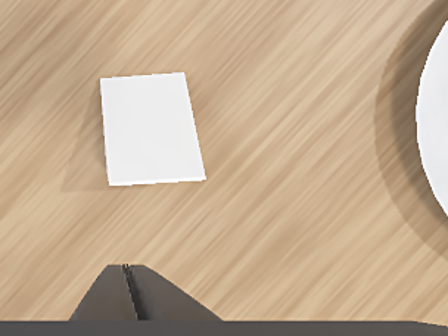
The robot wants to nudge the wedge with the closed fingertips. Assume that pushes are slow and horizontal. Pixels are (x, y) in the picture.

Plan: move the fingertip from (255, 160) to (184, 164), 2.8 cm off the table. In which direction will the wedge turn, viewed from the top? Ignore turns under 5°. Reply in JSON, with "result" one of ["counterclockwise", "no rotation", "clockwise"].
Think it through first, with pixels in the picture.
In the picture, it goes mostly left.
The center of mass is at (148, 138). Projected to the push's height, it's at (151, 141).
The push's line passes below the center of mass.
Pushing left, below the center of mass, turns it clockwise.
Answer: {"result": "clockwise"}
